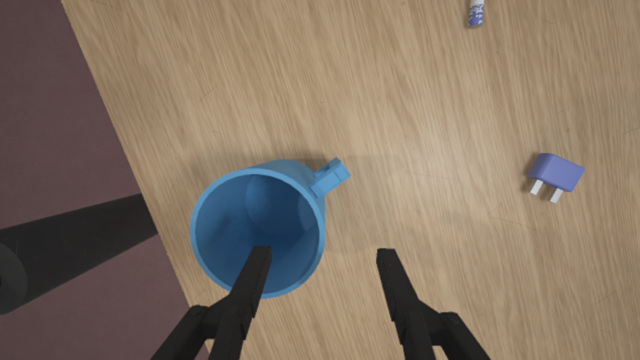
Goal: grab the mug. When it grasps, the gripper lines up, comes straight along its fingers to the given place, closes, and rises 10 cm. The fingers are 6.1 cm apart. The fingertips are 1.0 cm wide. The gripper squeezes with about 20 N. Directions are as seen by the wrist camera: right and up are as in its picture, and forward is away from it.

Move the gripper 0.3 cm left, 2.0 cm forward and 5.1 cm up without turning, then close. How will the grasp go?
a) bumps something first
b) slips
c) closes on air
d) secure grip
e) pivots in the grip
a

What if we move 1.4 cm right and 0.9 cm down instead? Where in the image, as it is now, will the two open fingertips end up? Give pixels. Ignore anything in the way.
[295, 268] and [400, 271]

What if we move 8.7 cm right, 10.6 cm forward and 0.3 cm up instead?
[378, 218] and [438, 220]
